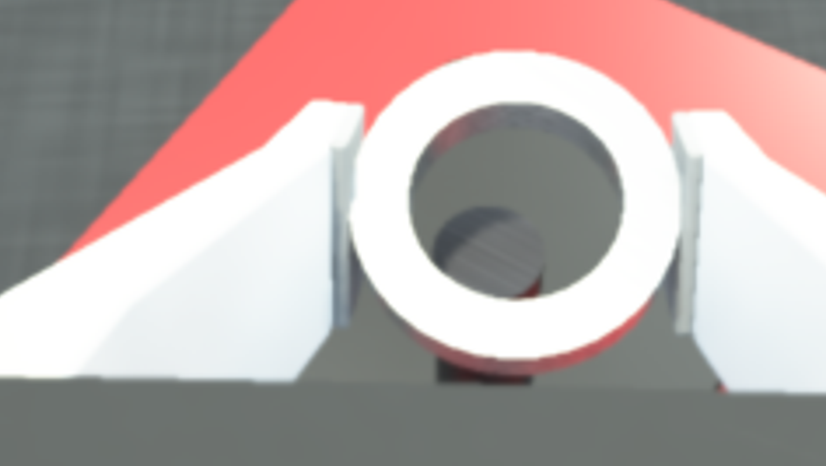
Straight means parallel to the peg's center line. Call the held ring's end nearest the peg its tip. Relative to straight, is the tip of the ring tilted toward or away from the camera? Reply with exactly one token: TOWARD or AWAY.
AWAY
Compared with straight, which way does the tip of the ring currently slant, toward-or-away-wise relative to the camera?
Away from the camera
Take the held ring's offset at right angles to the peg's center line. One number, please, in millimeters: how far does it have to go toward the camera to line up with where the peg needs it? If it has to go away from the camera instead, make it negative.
-3 mm
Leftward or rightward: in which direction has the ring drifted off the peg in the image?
Rightward
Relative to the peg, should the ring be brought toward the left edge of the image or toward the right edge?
It should be brought toward the left edge.
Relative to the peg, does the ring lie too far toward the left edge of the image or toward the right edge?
It lies too far toward the right edge.
